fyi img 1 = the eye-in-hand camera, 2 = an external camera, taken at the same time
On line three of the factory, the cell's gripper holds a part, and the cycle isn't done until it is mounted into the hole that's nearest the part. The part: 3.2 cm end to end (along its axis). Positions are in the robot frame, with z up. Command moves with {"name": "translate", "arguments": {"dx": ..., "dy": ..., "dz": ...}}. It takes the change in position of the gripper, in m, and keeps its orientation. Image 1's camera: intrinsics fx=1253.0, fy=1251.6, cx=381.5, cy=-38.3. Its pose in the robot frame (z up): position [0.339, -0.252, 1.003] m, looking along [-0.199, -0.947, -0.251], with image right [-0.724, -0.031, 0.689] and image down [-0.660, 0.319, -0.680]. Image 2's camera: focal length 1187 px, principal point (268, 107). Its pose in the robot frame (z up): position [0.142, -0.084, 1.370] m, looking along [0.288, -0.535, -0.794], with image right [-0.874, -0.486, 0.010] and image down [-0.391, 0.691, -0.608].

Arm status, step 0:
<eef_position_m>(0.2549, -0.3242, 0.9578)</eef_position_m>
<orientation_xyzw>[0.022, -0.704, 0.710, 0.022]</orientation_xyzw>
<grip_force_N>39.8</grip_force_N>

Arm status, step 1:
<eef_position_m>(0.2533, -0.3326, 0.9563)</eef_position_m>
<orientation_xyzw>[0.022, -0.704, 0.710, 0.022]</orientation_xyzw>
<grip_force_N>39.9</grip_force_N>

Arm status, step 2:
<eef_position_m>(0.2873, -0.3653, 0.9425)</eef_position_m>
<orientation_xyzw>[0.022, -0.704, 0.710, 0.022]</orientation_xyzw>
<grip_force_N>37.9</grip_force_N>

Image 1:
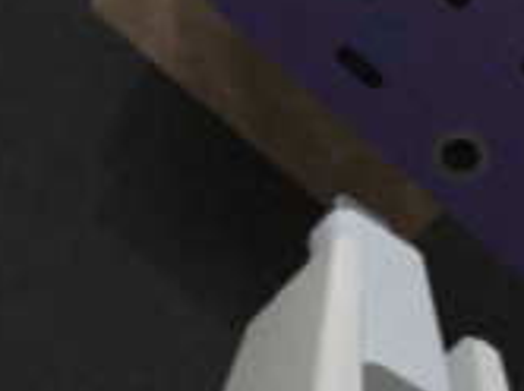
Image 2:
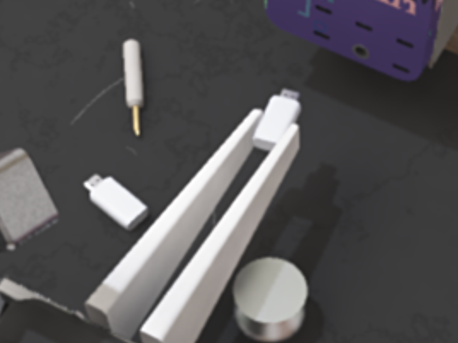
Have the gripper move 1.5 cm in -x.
{"name": "translate", "arguments": {"dx": -0.0150, "dy": 0.0000, "dz": 0.0000}}
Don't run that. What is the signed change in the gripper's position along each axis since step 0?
(0.0324, -0.0411, -0.0153)
